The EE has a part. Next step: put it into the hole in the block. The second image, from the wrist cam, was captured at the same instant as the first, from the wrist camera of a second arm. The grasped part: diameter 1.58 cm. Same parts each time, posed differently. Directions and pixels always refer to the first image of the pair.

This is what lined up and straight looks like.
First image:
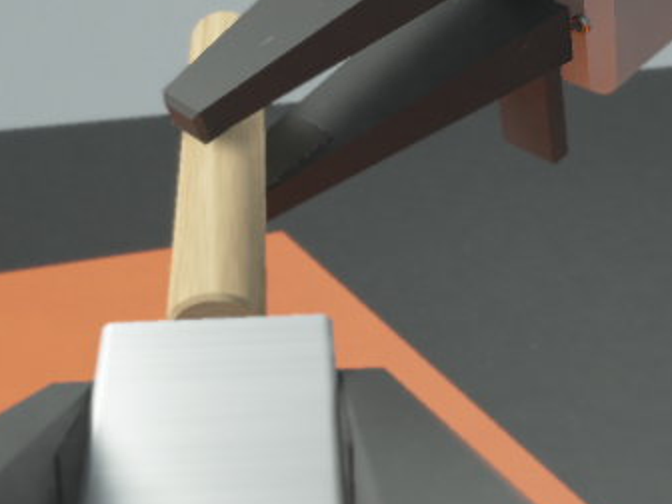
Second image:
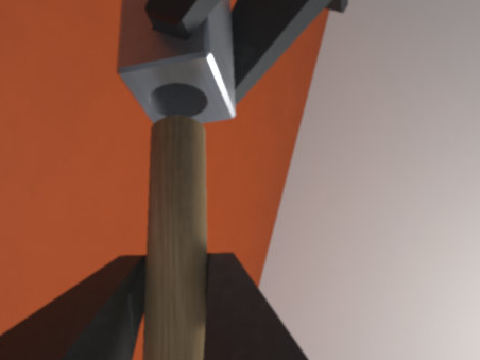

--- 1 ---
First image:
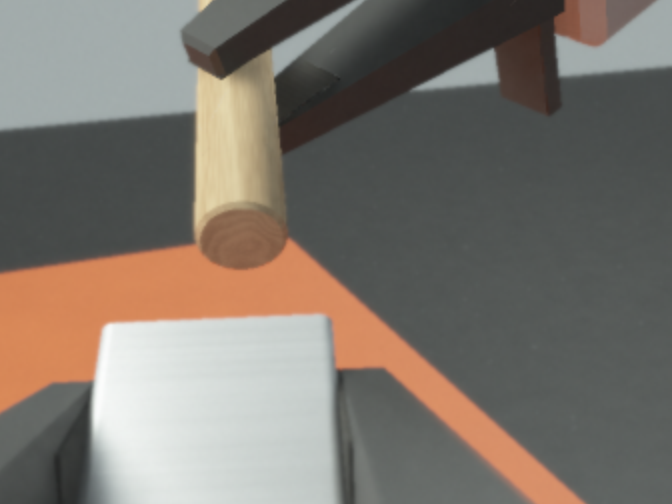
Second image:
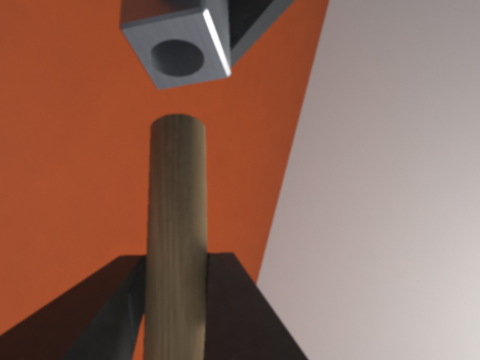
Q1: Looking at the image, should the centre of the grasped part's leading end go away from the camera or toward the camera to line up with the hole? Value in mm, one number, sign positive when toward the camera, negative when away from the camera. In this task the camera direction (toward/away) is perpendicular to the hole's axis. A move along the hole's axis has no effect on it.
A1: -2.3
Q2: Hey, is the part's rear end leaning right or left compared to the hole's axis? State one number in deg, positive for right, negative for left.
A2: -1.9

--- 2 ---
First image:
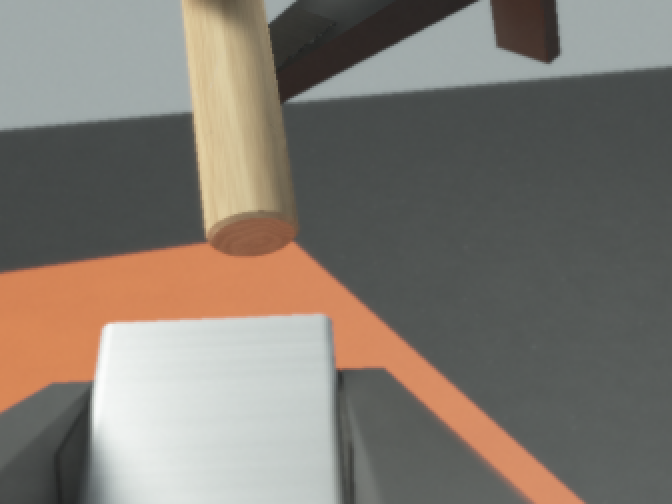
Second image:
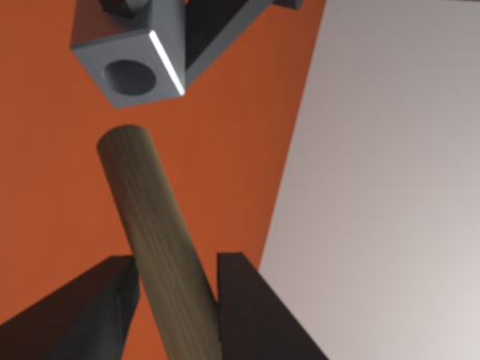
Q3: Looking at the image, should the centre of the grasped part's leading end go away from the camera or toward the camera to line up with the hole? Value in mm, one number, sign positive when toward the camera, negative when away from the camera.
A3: -2.7
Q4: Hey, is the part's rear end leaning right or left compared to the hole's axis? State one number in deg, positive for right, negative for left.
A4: -7.0
